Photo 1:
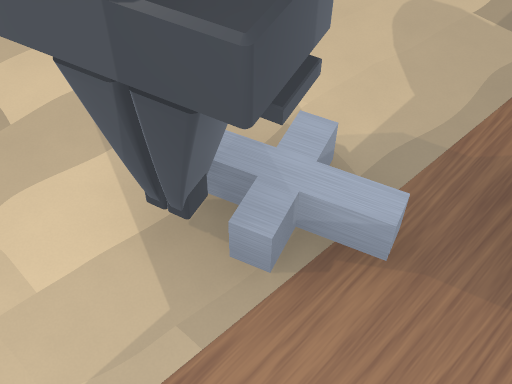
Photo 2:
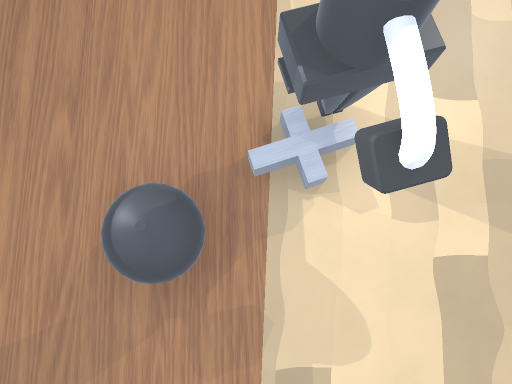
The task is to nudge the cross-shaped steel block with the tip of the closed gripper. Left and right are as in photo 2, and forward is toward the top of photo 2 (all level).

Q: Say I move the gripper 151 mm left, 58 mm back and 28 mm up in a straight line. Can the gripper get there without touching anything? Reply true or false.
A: false
